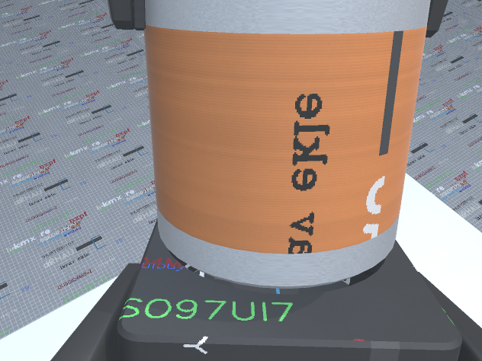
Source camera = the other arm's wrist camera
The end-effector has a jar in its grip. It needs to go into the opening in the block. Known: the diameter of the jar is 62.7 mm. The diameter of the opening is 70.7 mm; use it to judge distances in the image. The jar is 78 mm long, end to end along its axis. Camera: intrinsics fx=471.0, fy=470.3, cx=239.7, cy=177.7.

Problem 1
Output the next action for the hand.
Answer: Tilt the jar's back end 3° away from the camera, pivoting on its leading end. Move the jar 21 mm away from the camera. Then push it straight in.
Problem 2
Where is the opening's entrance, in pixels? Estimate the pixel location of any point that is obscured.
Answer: (274,231)
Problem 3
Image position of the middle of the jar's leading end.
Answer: (274,224)
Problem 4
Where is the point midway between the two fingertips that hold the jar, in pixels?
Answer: (283,32)
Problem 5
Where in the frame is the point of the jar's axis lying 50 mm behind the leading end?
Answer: (281,34)
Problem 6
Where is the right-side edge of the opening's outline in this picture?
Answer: (385,240)
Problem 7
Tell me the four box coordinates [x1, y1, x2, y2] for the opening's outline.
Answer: [163, 191, 386, 294]
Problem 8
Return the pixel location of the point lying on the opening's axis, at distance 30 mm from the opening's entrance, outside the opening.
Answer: (280,142)
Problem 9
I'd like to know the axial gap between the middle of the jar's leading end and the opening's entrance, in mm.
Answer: 12 mm
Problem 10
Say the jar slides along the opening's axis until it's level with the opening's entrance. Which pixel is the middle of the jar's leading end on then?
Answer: (272,264)
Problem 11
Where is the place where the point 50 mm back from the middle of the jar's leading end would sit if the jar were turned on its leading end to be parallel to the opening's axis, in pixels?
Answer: (288,33)
